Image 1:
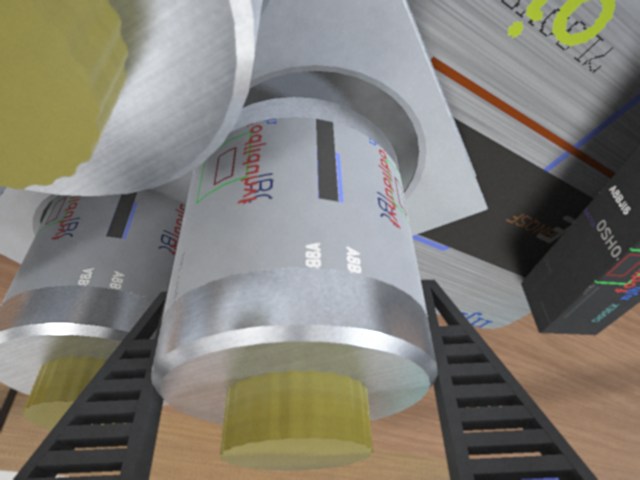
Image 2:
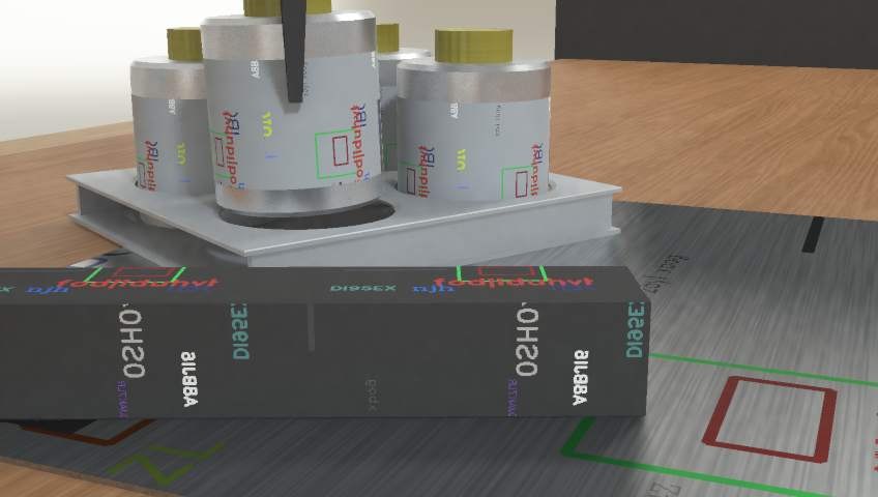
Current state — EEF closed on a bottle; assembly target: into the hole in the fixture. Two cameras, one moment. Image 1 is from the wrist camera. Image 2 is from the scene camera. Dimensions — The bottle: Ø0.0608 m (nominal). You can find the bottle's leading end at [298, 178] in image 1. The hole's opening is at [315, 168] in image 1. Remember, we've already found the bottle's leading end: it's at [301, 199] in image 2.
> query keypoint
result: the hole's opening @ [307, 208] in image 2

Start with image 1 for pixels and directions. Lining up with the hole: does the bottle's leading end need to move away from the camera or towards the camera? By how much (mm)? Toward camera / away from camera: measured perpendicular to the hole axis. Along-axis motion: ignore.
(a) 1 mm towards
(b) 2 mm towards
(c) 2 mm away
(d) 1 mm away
b

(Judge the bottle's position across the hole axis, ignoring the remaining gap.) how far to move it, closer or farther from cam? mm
closer, 2 mm

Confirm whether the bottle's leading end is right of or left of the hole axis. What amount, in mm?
left, 5 mm

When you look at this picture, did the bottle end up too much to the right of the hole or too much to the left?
left

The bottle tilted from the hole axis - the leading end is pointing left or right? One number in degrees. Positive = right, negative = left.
0

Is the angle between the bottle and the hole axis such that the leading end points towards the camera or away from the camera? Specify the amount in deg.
towards, 2 degrees

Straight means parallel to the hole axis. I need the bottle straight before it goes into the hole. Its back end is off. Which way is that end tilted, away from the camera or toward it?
Away from the camera.

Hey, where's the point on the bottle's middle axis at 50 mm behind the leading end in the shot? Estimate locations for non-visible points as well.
[297, 328]

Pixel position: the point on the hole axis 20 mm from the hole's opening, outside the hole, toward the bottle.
[316, 216]

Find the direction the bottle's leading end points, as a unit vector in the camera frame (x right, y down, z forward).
[-0.04, -0.80, 0.60]

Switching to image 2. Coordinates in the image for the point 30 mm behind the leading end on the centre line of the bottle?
[295, 117]

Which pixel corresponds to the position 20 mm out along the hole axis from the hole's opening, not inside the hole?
[305, 153]

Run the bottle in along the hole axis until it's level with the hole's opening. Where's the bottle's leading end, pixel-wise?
[301, 205]

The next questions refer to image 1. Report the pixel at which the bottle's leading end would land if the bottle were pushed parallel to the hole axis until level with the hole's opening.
[298, 173]
